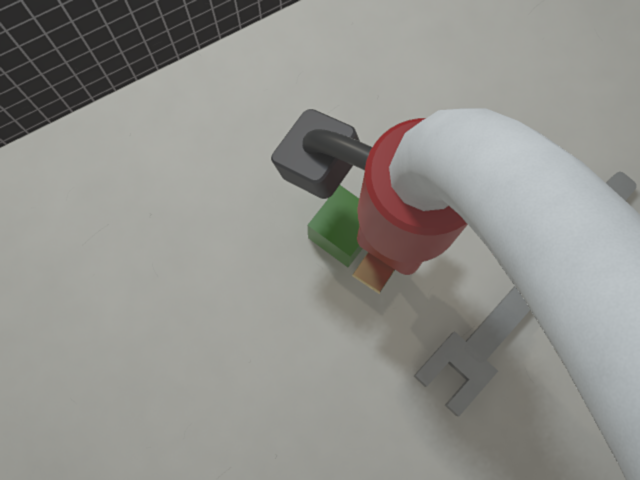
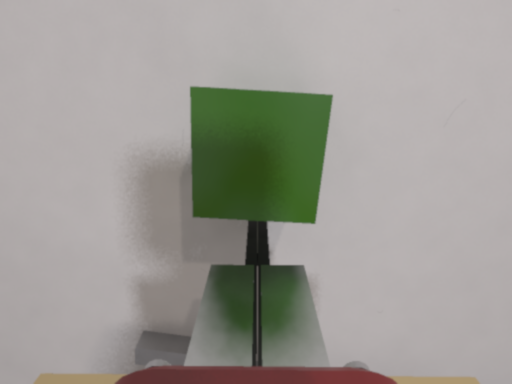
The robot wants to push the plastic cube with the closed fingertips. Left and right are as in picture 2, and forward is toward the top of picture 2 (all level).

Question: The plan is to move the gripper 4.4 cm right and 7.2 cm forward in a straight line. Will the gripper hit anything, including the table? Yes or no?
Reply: Yes
